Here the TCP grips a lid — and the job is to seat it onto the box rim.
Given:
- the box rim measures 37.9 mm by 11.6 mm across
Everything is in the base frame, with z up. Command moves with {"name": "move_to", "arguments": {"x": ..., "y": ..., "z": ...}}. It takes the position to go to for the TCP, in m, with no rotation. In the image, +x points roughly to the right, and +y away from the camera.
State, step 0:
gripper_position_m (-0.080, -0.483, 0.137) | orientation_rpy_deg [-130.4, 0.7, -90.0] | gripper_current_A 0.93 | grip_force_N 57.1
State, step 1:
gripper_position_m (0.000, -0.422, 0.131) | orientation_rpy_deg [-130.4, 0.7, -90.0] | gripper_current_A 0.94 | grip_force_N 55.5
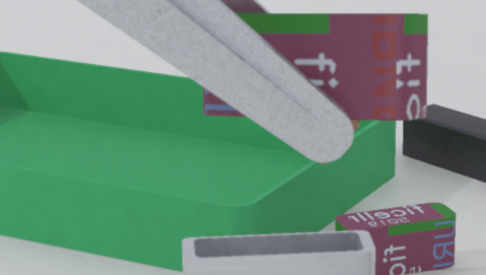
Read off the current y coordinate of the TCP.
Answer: -0.422 m

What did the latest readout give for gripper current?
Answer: 0.94 A

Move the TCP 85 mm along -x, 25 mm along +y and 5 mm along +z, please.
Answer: {"name": "move_to", "arguments": {"x": -0.085, "y": -0.397, "z": 0.136}}

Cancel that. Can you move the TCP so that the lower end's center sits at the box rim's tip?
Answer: {"name": "move_to", "arguments": {"x": -0.007, "y": -0.422, "z": 0.105}}
